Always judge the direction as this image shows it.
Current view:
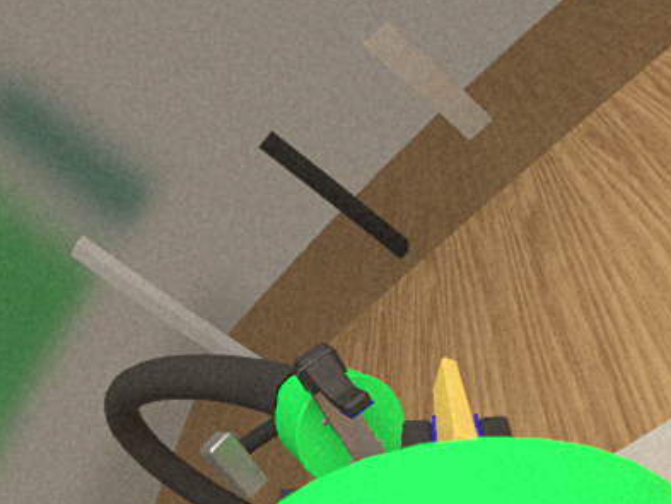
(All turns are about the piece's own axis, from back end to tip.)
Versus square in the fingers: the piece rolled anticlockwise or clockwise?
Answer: clockwise
